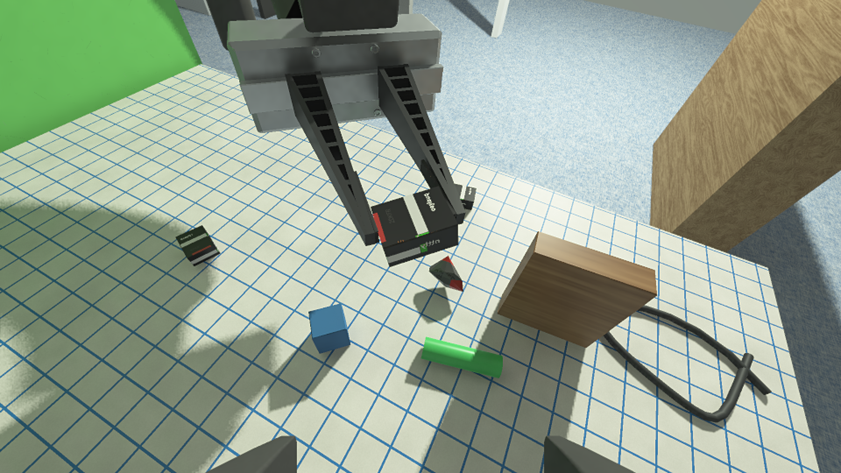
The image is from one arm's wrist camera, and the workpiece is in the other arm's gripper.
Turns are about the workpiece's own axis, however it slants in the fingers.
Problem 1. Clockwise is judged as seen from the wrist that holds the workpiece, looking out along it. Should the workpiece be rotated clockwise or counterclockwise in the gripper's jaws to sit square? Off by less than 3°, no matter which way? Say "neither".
counterclockwise
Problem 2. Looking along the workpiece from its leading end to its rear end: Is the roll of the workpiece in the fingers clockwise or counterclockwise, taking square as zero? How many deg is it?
counterclockwise, 10°
